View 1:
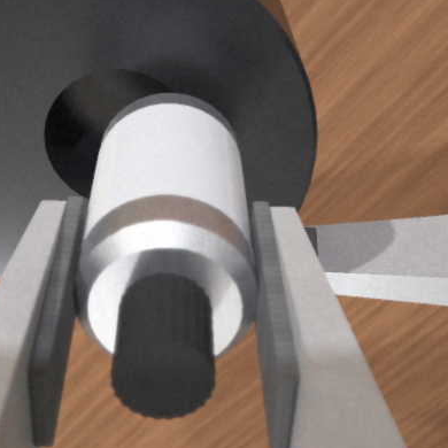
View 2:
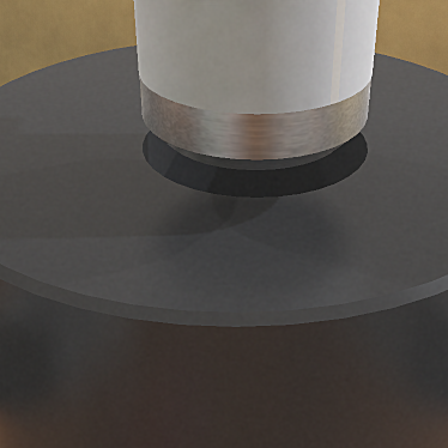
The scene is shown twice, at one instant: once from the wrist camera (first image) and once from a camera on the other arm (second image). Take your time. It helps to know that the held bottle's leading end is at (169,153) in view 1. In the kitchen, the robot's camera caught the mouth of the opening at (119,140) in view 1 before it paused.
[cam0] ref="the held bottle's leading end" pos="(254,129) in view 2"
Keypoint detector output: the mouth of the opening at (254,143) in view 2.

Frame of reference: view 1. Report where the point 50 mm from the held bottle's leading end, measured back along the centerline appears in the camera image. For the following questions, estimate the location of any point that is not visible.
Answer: (163,359)
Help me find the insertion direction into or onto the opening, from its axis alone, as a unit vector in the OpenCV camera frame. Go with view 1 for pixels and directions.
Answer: [0.01, -0.53, 0.85]
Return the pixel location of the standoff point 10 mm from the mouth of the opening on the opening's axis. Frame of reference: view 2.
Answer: (256,53)
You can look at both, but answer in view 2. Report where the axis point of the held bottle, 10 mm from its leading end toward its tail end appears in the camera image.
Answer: (255,27)
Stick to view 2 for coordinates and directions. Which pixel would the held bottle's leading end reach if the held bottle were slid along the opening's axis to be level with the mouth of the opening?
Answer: (253,178)
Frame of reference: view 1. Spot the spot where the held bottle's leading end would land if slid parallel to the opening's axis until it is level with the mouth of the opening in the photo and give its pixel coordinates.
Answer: (170,138)
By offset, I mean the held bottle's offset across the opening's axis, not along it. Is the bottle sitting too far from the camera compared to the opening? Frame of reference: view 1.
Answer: No
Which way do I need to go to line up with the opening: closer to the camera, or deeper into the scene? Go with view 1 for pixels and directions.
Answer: Deeper into the scene.
